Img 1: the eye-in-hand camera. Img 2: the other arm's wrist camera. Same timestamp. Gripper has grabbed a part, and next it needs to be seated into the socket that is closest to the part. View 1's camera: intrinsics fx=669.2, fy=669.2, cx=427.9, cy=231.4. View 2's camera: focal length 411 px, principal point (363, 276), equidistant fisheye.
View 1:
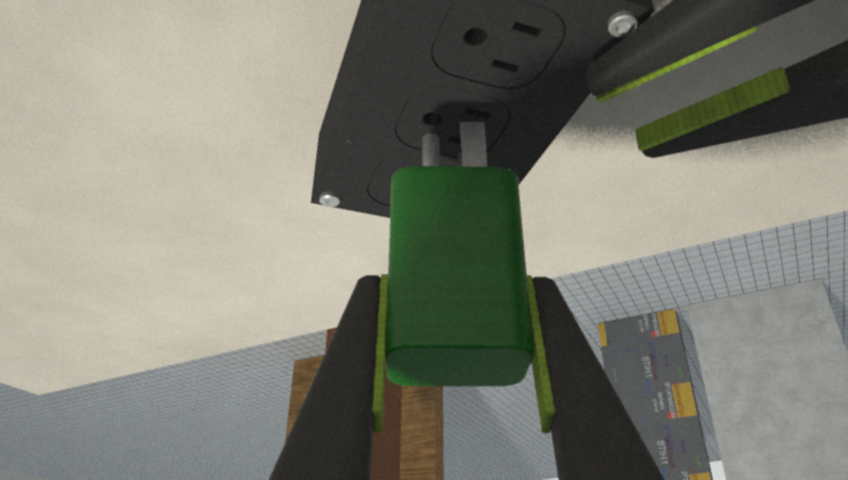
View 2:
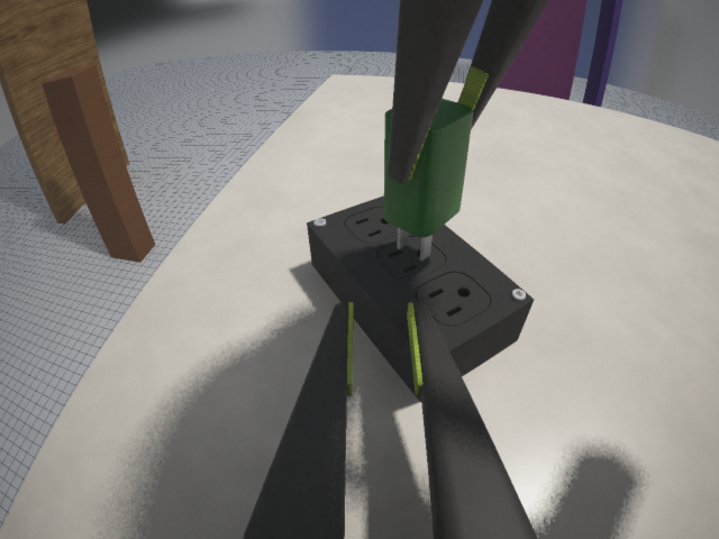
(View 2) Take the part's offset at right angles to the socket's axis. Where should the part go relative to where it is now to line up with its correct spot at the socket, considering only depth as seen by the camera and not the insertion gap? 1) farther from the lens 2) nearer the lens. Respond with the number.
1
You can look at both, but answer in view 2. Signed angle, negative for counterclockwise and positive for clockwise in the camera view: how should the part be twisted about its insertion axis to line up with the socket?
18°
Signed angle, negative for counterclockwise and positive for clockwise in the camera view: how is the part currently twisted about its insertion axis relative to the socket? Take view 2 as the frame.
-18°
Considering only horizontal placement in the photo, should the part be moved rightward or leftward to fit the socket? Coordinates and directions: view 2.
It should be moved leftward.
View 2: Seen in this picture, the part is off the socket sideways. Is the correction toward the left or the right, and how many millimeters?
Toward the left, 3.5 mm
